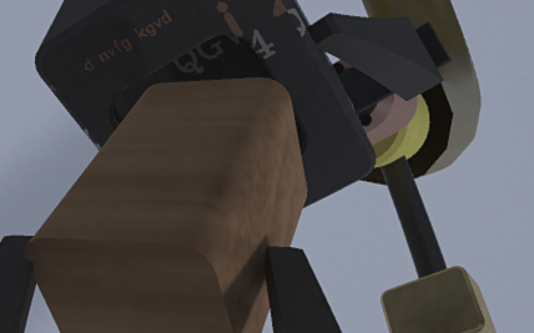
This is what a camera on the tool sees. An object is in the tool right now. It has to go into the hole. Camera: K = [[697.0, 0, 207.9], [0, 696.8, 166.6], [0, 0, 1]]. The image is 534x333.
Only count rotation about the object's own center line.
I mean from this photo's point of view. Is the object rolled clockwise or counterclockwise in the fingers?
counterclockwise
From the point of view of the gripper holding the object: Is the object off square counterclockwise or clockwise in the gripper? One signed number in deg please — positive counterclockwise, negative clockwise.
+18
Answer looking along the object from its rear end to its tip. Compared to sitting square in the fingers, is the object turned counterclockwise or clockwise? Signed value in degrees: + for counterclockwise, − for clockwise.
+18
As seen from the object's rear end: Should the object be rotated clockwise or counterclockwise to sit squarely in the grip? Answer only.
clockwise
